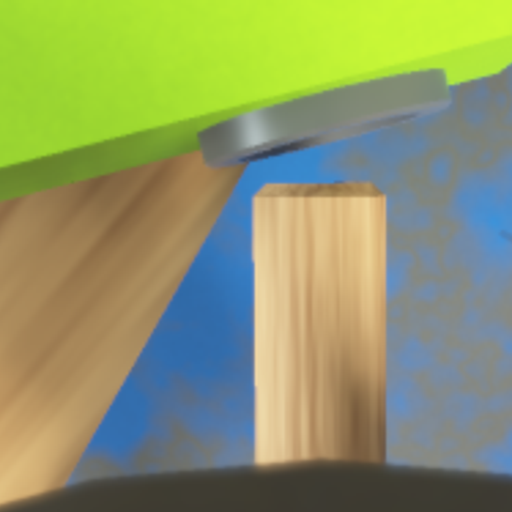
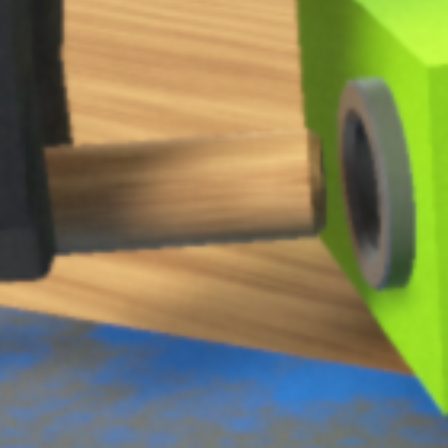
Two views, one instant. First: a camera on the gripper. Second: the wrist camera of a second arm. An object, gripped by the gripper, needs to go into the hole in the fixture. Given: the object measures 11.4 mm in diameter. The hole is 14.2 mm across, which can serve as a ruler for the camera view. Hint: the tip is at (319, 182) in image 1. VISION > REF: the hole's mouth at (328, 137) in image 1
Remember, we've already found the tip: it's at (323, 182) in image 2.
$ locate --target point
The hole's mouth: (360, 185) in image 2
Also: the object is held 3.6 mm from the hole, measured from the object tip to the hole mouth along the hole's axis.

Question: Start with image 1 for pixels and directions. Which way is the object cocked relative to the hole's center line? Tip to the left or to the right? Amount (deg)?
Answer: right, 14°
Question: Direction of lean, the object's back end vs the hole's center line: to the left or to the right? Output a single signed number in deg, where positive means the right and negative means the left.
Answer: -14
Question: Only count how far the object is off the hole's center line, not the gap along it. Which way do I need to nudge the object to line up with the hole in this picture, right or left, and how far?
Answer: Right, 1.8 mm
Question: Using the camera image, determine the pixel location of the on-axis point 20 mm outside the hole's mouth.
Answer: (385, 360)
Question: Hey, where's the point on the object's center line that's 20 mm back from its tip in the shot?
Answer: (320, 411)
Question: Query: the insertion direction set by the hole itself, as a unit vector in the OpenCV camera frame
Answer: [-0.25, -0.97, -0.06]
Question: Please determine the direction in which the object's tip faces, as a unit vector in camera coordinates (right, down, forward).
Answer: [-0.01, -1.00, -0.08]
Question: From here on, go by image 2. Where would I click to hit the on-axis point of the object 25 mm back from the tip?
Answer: (85, 199)
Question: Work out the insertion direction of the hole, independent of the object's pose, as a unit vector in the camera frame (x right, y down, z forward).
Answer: [0.98, -0.14, 0.15]
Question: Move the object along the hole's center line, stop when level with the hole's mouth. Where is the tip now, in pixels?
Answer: (356, 177)
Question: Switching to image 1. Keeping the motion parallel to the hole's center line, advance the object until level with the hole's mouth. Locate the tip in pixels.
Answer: (309, 142)
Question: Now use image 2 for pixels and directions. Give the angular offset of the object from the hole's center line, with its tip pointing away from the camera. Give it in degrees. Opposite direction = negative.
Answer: -14
